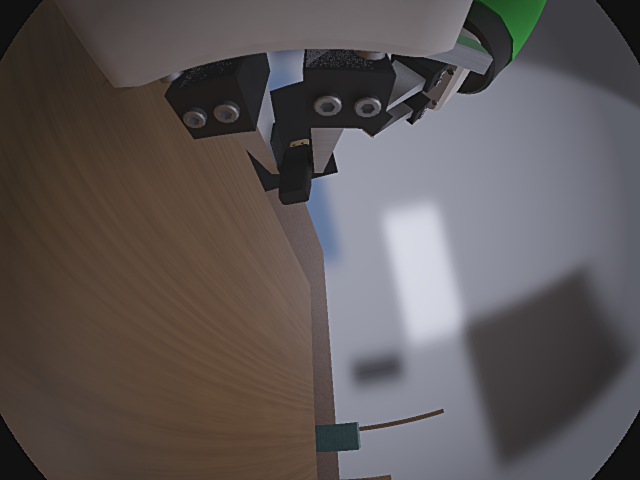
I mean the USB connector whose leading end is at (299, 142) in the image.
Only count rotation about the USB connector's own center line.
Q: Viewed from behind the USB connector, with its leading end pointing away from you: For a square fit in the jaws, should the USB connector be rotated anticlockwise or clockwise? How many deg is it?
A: 13° clockwise
